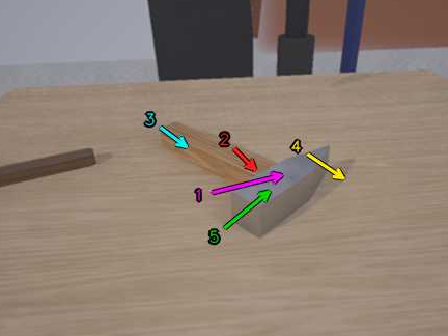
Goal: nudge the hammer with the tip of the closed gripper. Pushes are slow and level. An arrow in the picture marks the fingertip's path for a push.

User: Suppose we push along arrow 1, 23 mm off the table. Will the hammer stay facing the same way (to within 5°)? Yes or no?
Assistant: No
